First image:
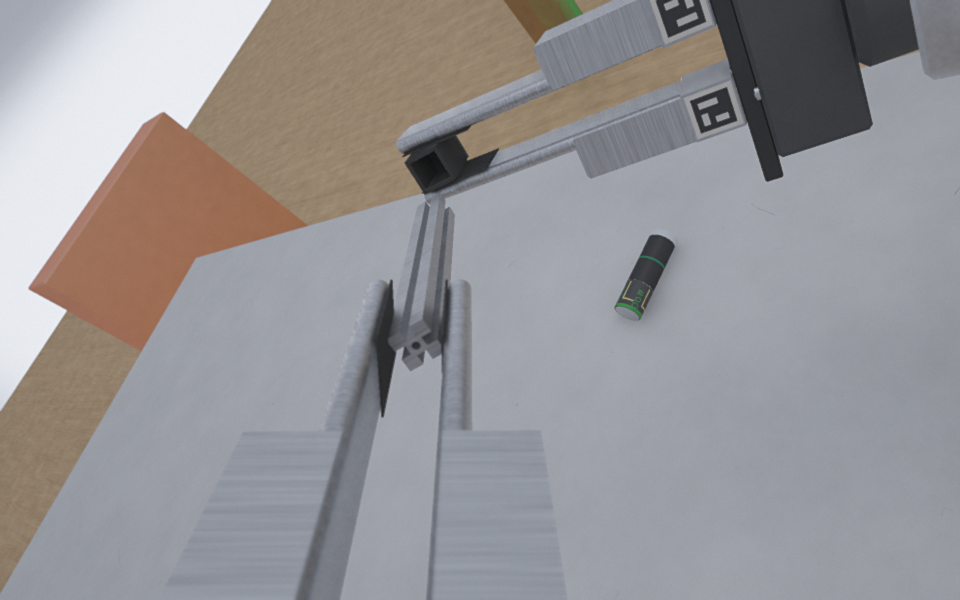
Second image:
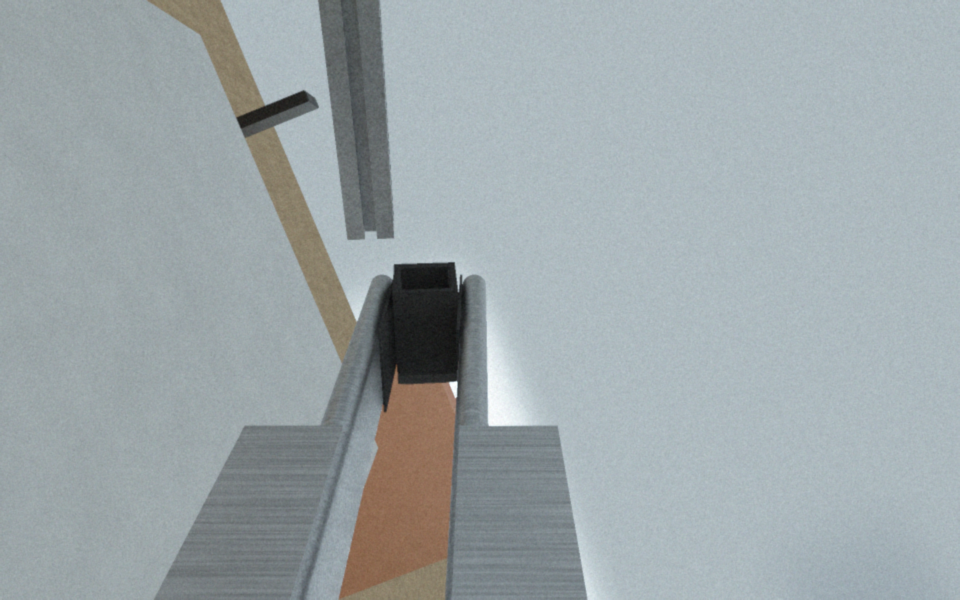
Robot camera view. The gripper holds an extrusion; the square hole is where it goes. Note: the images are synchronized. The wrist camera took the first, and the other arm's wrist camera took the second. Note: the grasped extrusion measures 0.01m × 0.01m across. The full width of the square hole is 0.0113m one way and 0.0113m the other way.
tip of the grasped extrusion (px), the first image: (436, 210)
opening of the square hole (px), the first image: (429, 170)
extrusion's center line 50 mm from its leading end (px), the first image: (428, 259)
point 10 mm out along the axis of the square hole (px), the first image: (423, 180)
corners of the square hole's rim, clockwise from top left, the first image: (409, 164), (434, 151), (450, 177), (425, 189)
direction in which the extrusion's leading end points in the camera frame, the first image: [-0.01, -0.42, 0.91]
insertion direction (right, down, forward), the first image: [0.19, -0.52, 0.83]
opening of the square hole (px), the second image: (424, 276)
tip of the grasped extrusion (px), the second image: (371, 225)
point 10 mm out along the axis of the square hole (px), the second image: (423, 236)
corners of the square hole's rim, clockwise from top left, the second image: (400, 266), (448, 265), (450, 287), (399, 288)
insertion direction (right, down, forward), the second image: [-0.01, 0.88, 0.48]
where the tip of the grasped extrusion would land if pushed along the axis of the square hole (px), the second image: (375, 276)
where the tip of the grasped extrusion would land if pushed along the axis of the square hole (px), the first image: (444, 196)
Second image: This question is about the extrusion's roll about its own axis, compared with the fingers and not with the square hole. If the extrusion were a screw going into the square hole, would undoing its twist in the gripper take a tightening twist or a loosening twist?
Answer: It would take a tightening twist of 32 degrees.
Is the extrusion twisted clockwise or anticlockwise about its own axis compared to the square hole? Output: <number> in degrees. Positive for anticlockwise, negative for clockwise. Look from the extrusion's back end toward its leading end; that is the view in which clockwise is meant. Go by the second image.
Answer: 1
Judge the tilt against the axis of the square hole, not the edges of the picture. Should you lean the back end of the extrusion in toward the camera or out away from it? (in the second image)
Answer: away
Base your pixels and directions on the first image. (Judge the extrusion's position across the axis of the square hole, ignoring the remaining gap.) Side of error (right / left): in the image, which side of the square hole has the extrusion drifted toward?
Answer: Right
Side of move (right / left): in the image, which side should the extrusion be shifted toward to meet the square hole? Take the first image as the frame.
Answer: Left
